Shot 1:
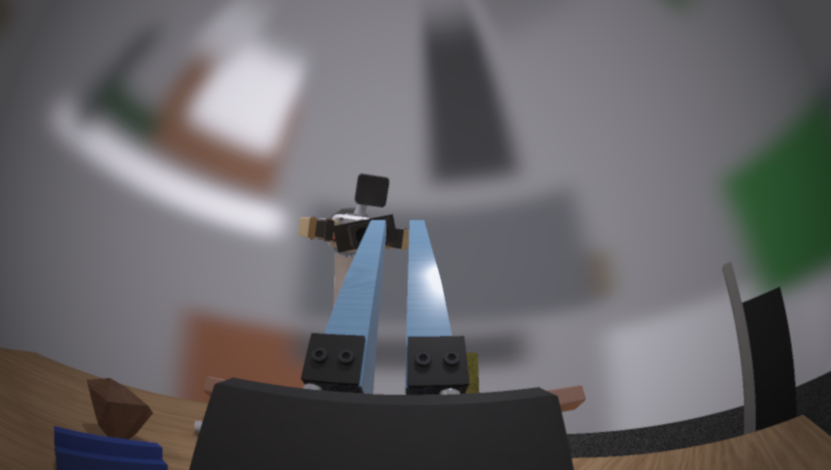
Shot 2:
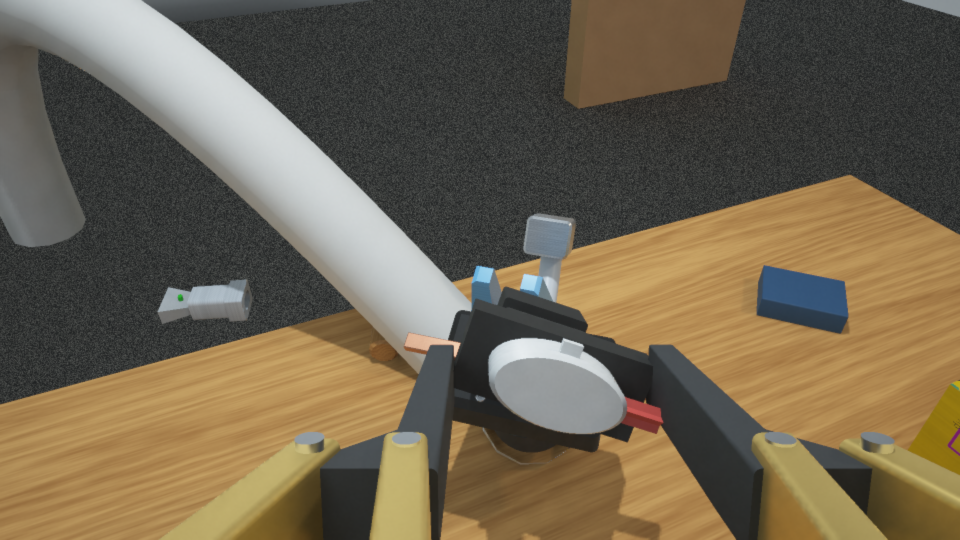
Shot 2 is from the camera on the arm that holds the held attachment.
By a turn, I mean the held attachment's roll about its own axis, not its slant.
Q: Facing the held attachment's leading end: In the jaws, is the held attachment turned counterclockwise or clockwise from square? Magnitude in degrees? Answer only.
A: counterclockwise, 18°

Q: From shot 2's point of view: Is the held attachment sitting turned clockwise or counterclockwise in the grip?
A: clockwise

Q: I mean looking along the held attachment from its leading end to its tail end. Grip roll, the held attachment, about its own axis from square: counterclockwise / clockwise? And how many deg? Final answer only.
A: counterclockwise, 18°

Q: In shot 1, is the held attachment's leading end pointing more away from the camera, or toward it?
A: toward

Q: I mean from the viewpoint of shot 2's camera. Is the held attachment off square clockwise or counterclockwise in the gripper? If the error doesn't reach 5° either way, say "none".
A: clockwise
